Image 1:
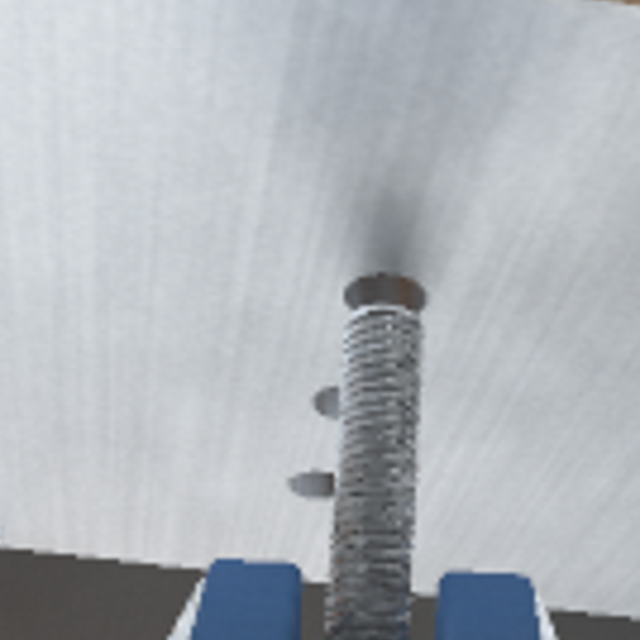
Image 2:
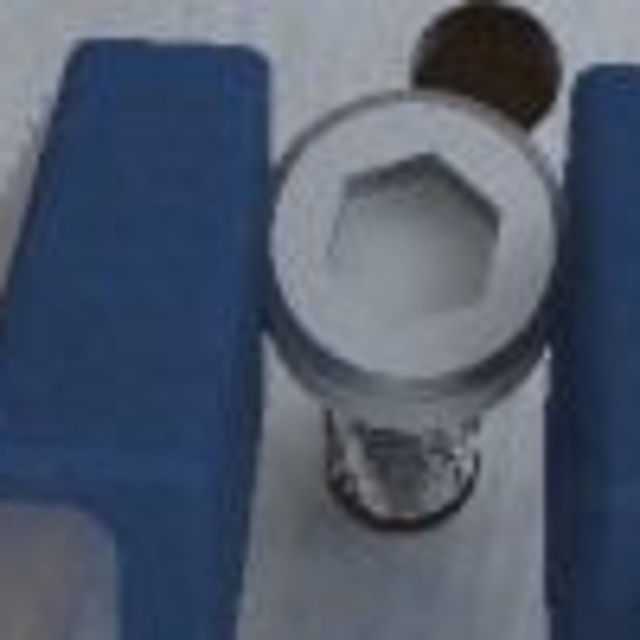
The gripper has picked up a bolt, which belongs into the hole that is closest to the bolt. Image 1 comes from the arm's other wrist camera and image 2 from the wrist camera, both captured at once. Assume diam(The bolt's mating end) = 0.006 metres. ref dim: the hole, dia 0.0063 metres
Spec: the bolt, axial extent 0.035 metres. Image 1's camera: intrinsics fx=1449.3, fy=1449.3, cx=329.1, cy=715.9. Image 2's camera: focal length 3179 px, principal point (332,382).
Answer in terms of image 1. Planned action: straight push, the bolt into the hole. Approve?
Yes. It's lined up and straight, so guide it straight in.
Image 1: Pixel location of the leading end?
(384,324)
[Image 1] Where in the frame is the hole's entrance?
(385,297)
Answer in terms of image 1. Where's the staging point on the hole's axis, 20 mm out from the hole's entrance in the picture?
(371,548)
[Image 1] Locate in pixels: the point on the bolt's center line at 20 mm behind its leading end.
(370,577)
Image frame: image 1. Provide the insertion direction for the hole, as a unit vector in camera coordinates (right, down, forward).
[0.06, -0.96, 0.28]
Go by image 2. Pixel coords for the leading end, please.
(401,447)
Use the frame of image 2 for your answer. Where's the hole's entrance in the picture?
(401,458)
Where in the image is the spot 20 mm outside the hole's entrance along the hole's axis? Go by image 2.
(407,359)
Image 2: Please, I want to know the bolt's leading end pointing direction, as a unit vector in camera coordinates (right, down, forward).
[0.01, 0.19, 0.98]
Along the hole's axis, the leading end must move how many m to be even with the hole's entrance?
0.002 m
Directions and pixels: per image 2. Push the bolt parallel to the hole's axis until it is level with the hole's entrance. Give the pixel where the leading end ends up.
(401,456)
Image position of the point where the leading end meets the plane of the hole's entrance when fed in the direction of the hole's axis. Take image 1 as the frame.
(385,298)
